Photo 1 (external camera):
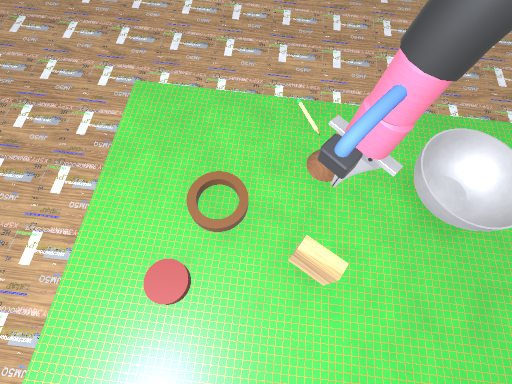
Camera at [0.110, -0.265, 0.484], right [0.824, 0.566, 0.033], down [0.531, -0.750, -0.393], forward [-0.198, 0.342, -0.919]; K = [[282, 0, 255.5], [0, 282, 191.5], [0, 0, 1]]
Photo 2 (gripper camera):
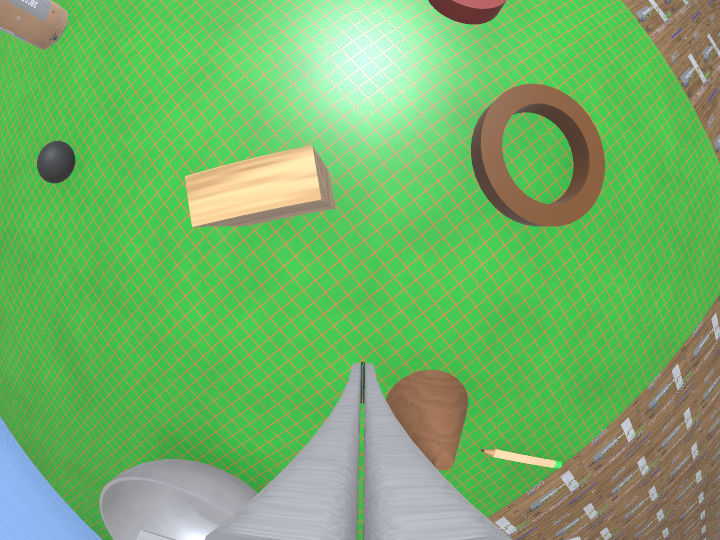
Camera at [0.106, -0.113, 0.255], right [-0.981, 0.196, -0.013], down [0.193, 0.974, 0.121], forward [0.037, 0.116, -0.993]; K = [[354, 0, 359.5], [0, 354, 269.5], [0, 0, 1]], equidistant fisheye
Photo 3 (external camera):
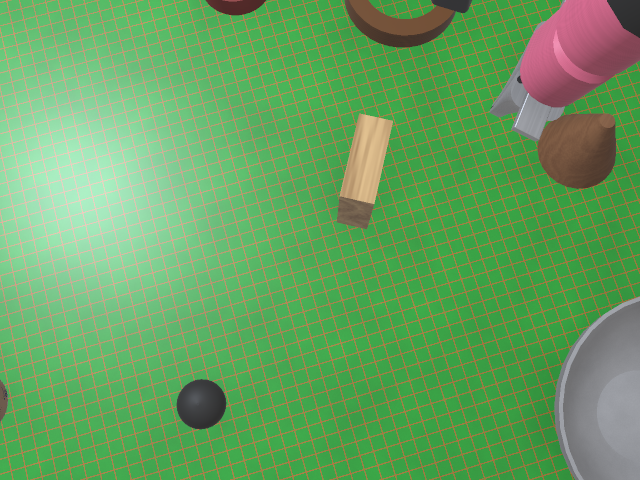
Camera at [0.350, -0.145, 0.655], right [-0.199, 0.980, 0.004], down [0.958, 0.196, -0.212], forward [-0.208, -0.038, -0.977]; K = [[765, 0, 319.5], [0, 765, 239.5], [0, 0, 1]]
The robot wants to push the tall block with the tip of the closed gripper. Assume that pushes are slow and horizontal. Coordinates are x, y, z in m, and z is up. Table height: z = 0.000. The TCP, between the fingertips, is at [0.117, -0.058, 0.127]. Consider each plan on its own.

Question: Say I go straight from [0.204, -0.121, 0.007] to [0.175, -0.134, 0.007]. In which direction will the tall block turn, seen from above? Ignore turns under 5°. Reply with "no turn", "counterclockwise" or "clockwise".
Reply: clockwise

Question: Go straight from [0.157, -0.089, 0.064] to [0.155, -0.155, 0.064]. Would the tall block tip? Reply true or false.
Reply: true

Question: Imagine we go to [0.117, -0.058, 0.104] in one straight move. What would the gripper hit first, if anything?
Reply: Nothing

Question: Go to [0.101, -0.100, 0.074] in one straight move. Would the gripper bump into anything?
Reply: No.

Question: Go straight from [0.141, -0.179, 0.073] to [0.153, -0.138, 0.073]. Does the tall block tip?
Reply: Yes.

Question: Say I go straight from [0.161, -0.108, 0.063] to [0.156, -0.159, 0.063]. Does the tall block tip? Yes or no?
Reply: Yes
